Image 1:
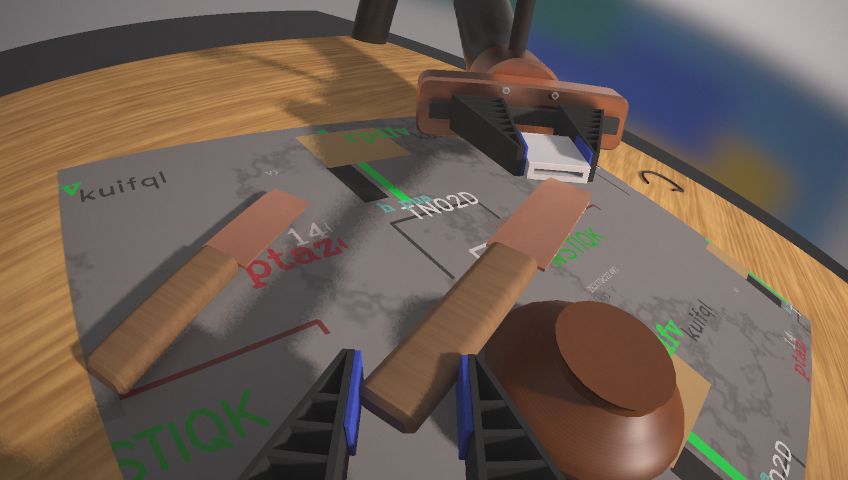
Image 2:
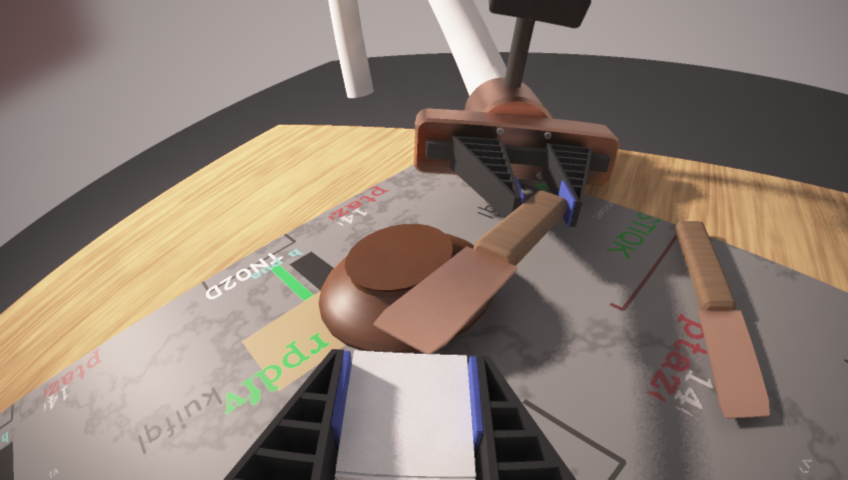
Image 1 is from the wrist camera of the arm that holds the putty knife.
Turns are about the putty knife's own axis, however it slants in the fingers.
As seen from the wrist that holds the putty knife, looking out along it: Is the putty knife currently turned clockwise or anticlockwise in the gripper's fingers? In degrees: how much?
2° anticlockwise
